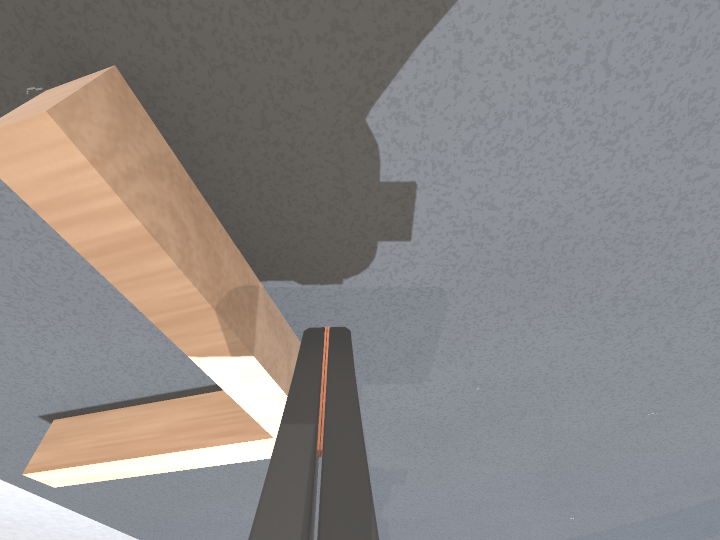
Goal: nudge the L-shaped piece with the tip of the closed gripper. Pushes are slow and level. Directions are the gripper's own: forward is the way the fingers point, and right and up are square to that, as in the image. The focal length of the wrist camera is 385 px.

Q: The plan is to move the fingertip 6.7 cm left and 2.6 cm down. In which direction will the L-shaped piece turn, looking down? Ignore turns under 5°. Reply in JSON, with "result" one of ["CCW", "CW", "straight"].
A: {"result": "CCW"}

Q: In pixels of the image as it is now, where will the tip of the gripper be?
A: [153, 377]

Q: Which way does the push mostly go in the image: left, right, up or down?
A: left
